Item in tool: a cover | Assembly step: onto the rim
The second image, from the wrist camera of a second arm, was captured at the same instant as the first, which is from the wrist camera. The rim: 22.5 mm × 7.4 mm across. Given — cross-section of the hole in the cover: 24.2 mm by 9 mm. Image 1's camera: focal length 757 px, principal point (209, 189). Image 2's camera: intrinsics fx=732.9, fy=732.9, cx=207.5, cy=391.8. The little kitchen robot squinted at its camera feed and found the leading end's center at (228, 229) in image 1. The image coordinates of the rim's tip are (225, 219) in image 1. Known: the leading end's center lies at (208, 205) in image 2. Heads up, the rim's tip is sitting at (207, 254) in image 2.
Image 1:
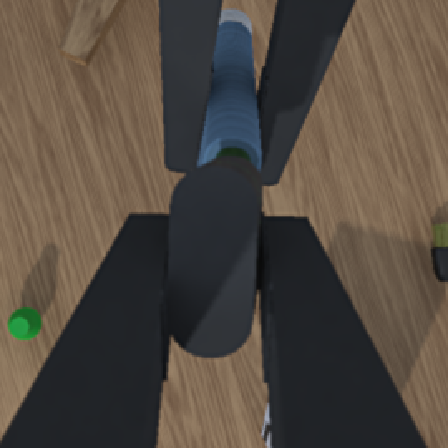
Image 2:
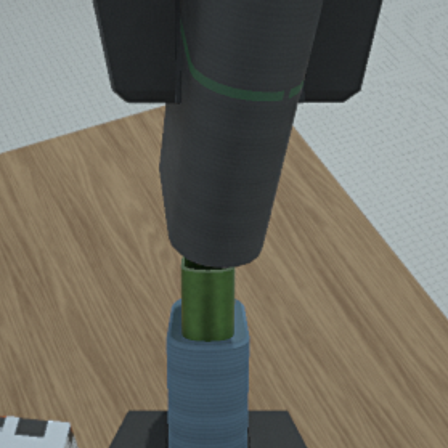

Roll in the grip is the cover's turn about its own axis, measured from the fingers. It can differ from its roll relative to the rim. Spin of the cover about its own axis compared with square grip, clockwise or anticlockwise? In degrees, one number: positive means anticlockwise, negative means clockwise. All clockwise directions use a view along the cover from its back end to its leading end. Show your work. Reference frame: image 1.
Across its leading end, its midline runs from (194, 228) to (261, 231)
Square in the fingers, that would run from (194, 228) to (261, 230)
So it's rolled about 1° clockwise
=> -1
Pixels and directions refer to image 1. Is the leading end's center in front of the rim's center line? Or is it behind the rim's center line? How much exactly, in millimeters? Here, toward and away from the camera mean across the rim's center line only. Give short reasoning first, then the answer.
Image 1: leading end at (228, 229), rim at (225, 219)
Image 2: leading end at (208, 205), rim at (207, 254)
Let g be the gap along the axis, d the offset away from image 1's camera, and s the offset to the right in image 1
s ≈ 0.4 mm
In image 1 it looks 1.8 mm out along the axis: 0.55 g + 0.84 d = 1.8
In image 2 it looks 6.6 mm out along the axis: 0.98 g + 0.2 d - 0.04 s = 6.6
Solving: g = 7.3 mm, d = -2.6 mm
=> in front, 2.6 mm
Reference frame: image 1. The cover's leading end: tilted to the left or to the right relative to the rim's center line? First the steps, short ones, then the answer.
Leading end at (228, 229)
30 mm back along its center line: (214, 257)
If it were straight, that would be at (228, 340)
The difference has a component of 14.0 px to the left
At about 6.71 px/mm, that's 14.0 / 6.71 = 2.1 mm
Its back end leans asin(2.1 / 30) = 4° that way, so its leading end points to the right
=> right
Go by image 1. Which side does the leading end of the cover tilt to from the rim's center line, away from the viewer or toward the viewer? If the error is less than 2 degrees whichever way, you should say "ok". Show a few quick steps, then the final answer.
If it were straight, the cover would be seen about 34° from end-on
It's seen about 9° from end-on
Its back end leans 34 - 9 = 25° toward the viewer, so its leading end points away from the viewer
=> away
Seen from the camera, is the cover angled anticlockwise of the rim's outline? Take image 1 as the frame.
Yes
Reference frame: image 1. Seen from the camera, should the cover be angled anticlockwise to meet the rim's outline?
No
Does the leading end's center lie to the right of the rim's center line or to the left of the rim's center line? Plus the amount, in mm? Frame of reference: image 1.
right, 0.4 mm
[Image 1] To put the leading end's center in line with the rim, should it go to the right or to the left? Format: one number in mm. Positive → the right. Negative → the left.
-0.4
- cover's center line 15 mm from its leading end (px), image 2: (225, 100)
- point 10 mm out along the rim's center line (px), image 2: (207, 182)
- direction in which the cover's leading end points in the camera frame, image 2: [-0.14, 0.67, 0.73]
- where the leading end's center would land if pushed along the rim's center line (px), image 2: (208, 258)
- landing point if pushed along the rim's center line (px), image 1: (228, 208)
